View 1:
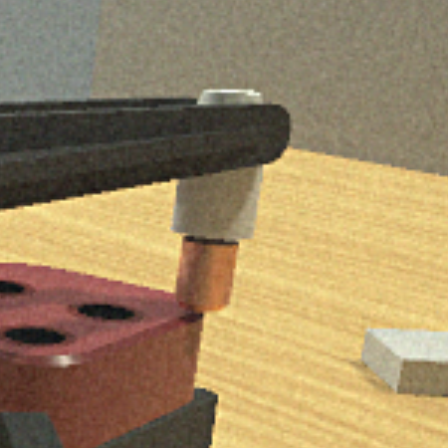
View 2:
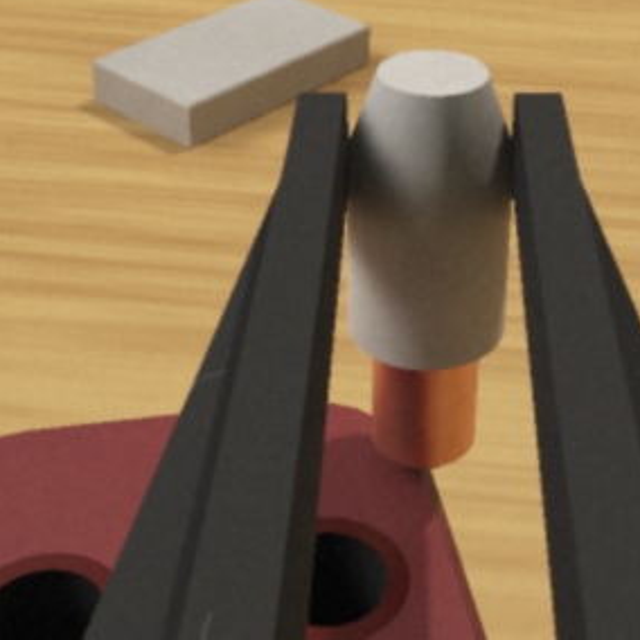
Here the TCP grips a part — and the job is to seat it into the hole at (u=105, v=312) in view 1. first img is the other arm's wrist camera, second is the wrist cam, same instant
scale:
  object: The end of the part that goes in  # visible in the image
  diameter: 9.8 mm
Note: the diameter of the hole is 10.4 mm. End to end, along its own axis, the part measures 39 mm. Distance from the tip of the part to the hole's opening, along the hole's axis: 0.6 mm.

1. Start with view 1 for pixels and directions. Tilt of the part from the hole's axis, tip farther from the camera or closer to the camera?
closer

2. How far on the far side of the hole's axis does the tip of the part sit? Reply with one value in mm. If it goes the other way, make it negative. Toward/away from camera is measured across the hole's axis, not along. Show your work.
View 1: tip at (200, 308), hole at (105, 312)
View 2: tip at (422, 445), hole at (327, 578)
Let g be the gap along the axis, d the offset away from view 1's camera, and s the offset to the right in view 1
s ≈ 16.5 mm
In view 1 it looks 2.2 mm out along the axis: 0.97 g + 0.25 d - 0.01 s = 2.2
In view 2 it looks 8.8 mm across the axis (right is positive): -0.6 d + 0.8 s = 8.8
Solving: g = 0.5 mm, d = 7.3 mm
Final answer: 7.3

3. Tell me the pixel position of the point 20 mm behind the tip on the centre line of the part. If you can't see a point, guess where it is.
(216, 199)

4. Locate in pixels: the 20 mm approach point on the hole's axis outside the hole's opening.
(118, 203)

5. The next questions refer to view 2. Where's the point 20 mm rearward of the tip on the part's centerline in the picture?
(427, 266)

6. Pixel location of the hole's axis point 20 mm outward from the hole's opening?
(332, 393)

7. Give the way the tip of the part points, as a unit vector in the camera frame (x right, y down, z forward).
[-0.02, 0.91, 0.42]

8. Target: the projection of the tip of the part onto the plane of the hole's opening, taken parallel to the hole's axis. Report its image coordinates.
(422, 450)

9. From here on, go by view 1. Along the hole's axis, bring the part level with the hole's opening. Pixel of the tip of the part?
(200, 311)

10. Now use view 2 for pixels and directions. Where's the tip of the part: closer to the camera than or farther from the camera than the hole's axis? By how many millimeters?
16.1 mm farther

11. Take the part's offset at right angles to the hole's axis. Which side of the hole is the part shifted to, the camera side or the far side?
The far side, 16.1 mm.
